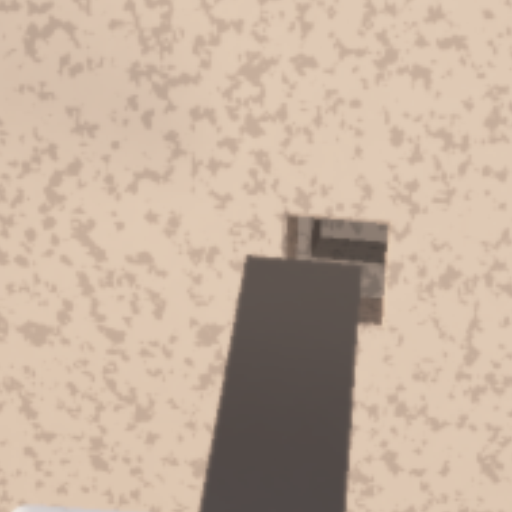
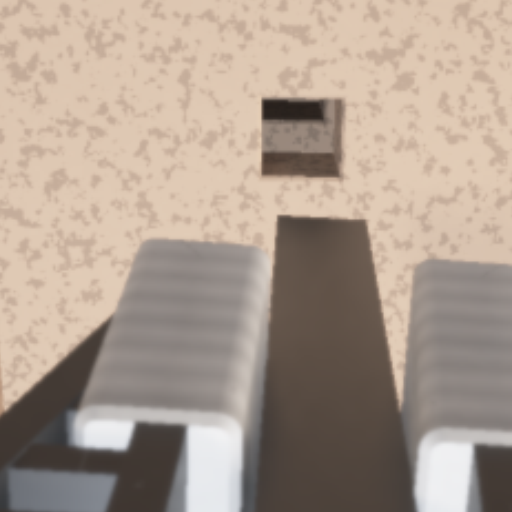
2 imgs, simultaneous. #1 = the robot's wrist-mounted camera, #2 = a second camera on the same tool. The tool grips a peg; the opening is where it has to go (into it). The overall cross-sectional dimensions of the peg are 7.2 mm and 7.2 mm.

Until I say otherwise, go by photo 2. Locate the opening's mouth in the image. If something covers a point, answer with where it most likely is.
[301, 138]

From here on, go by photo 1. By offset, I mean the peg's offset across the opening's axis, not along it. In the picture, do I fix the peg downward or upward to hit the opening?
Fix it downward in the picture.

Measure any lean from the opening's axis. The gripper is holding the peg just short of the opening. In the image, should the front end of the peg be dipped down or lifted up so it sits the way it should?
down

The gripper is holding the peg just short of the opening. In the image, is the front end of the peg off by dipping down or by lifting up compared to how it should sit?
up

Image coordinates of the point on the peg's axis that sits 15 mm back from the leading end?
[287, 423]

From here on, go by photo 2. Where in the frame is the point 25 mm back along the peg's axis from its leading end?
[323, 345]

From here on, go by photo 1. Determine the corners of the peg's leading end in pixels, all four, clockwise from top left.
[246, 254], [362, 265], [353, 373], [241, 363]

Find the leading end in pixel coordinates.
[300, 315]

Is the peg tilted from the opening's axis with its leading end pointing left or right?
Left

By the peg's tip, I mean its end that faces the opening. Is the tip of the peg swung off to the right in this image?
No.

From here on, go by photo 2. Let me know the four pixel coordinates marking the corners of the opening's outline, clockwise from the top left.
[261, 97], [342, 99], [340, 178], [261, 177]

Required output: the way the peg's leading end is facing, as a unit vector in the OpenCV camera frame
[-0.09, -0.38, 0.92]

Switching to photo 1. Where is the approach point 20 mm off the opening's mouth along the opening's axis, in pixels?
[303, 348]

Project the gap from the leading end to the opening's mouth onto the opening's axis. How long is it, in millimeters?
23 mm

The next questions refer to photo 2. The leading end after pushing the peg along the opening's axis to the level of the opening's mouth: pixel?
[300, 170]

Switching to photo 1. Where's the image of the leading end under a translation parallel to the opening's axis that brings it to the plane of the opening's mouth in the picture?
[338, 230]

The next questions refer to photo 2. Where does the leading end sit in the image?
[319, 261]

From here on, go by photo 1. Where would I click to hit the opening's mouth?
[334, 271]

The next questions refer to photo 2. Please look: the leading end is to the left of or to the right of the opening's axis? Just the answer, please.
Left

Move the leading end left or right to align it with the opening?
Right
